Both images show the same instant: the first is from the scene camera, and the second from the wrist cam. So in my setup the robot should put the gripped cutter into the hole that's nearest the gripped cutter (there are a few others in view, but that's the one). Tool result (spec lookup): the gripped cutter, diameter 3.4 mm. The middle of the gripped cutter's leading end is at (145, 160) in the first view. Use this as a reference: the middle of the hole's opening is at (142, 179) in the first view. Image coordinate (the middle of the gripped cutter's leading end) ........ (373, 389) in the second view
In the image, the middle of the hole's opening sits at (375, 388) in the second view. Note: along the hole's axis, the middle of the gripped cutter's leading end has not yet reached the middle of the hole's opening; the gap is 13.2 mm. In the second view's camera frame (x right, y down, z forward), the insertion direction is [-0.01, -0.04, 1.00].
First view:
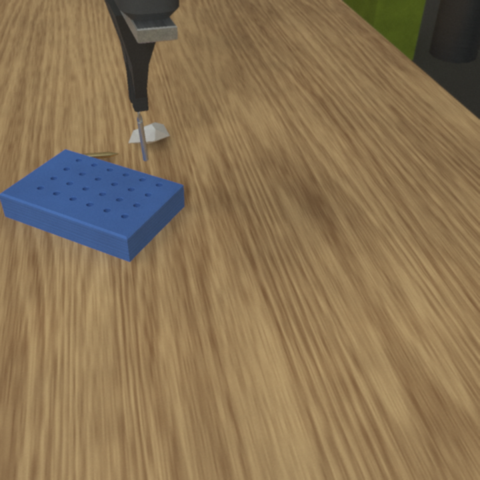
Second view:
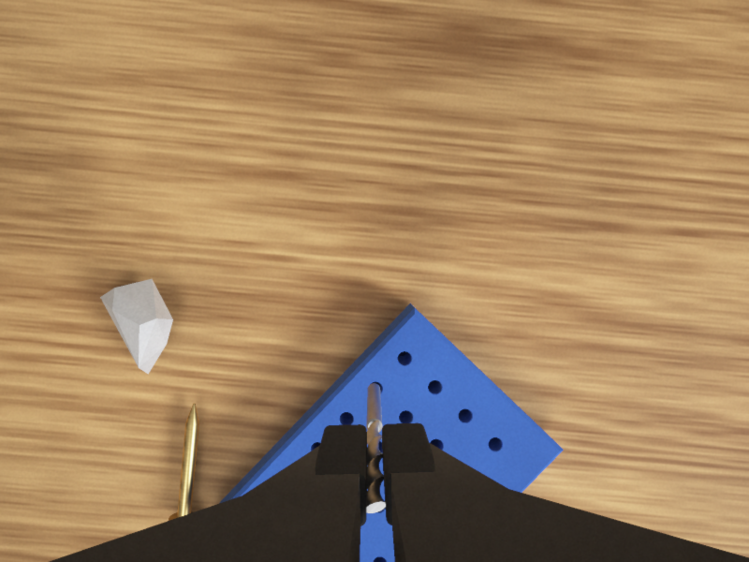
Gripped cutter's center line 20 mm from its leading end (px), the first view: (141, 131)
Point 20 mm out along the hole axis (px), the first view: (139, 151)
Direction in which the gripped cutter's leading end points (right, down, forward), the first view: [0.03, 0.77, 0.64]
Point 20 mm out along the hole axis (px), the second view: (376, 408)
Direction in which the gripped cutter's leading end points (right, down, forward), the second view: [-0.01, -0.10, 1.00]
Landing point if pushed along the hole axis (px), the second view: (373, 377)
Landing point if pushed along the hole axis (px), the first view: (147, 178)
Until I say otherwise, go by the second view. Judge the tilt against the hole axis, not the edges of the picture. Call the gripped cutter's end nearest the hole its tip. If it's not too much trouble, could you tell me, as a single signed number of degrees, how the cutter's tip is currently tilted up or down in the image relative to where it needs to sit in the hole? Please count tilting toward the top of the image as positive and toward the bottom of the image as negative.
+3°
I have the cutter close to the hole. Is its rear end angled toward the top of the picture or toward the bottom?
Bottom
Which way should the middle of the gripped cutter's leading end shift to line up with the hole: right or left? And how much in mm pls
0.5 mm right
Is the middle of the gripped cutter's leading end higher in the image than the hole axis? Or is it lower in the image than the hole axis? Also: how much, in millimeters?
3.2 mm higher
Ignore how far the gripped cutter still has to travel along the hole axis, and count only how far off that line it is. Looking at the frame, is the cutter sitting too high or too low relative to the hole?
Too high
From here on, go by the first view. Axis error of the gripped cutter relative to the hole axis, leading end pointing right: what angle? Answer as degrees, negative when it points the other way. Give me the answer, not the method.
3
